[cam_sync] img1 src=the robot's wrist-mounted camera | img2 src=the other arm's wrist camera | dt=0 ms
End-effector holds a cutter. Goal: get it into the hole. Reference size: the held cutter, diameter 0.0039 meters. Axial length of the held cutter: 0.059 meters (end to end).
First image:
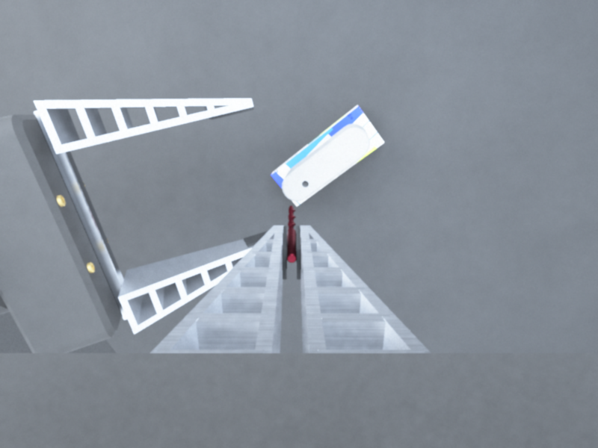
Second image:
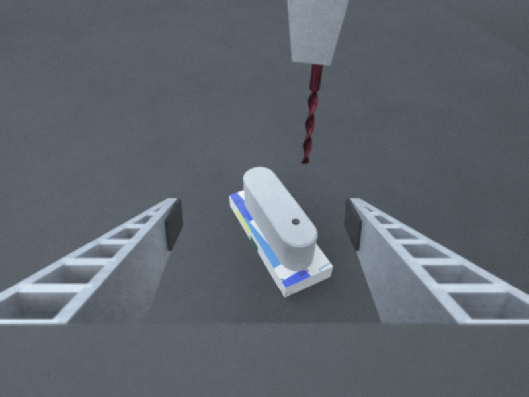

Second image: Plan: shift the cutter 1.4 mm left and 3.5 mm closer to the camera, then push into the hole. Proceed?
Not yet. That move goes the wrong way. Tilt the cutter's back end 6.7 degrees closer to the camera, pivoting on its leading end. Move the cutter 1.4 mm left and 3.5 mm farther from the camera. Then push it straight in.
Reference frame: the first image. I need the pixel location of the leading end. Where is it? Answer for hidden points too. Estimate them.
(292, 208)
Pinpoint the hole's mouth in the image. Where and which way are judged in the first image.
(305, 184)
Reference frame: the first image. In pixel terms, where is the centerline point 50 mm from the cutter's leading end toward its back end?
(291, 248)
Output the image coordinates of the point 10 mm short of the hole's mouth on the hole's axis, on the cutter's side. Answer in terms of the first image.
(303, 188)
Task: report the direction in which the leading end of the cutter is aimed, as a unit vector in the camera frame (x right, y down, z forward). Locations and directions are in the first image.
[0.00, -0.38, 0.93]
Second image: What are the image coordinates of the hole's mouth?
(295, 221)
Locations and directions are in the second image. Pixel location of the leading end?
(305, 163)
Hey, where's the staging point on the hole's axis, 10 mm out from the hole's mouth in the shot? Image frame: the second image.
(297, 208)
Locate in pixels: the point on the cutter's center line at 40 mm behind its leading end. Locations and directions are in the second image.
(316, 69)
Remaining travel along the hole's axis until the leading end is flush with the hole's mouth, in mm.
43.0 mm
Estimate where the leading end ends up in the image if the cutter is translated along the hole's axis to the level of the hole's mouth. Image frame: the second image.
(297, 227)
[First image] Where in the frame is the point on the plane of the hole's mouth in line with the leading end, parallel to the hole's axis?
(300, 186)
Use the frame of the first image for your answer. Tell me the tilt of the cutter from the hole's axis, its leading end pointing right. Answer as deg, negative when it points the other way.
-6.6
